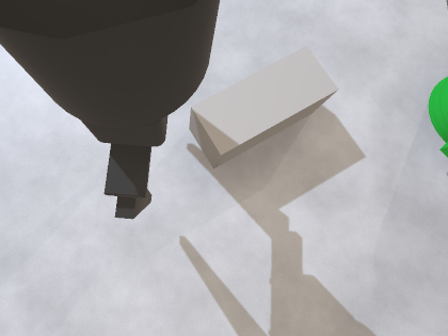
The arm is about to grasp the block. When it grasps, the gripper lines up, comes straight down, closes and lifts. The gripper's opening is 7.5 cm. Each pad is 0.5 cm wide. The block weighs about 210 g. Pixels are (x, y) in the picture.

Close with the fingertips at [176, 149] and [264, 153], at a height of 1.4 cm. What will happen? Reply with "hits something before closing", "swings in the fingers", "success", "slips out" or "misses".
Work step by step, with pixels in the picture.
Way in: clear.
The fingers overlap it by 3.5 cm from their tips.
They meet a corner or a slope.
That's too steep for friction to hold.
Answer: slips out
